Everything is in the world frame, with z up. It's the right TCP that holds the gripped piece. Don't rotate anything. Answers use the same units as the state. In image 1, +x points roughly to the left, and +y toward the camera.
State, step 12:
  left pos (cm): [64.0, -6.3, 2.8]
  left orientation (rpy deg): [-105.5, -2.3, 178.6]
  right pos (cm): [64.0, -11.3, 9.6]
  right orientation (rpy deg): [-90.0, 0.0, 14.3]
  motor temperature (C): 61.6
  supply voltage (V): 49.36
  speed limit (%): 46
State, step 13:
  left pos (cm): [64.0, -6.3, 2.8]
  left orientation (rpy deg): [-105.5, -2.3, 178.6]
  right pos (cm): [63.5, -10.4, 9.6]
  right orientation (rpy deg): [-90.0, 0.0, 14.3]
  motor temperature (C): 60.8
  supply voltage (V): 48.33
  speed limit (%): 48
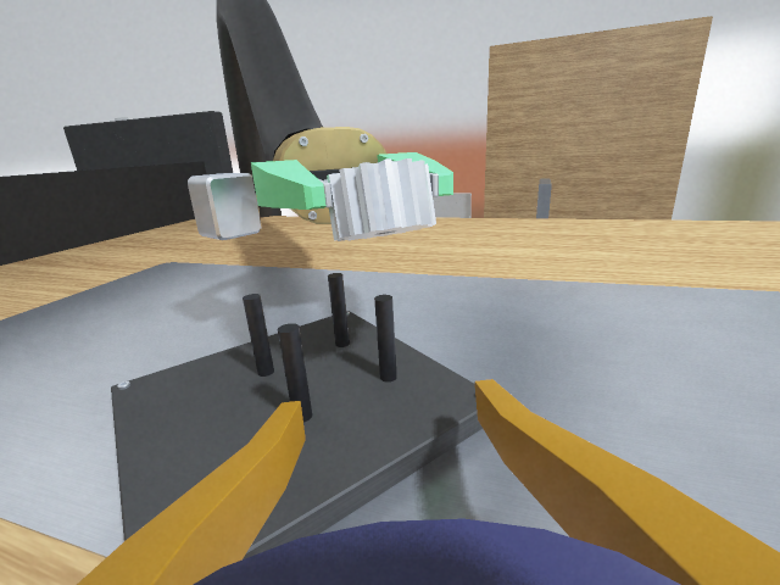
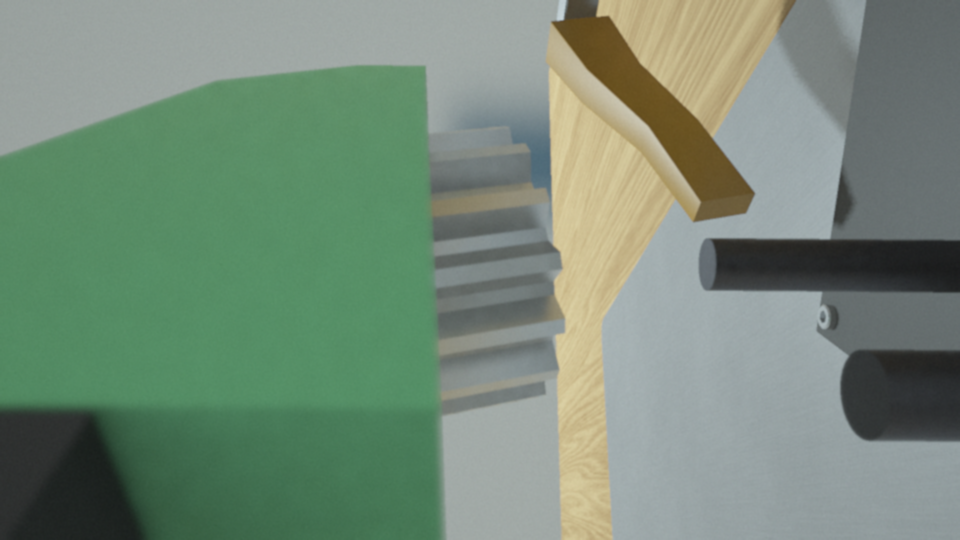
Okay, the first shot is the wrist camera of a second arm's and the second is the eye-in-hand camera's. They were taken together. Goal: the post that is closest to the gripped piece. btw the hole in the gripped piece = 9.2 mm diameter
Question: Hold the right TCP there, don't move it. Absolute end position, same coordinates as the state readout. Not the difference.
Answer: [63.5, -10.4, 9.6]
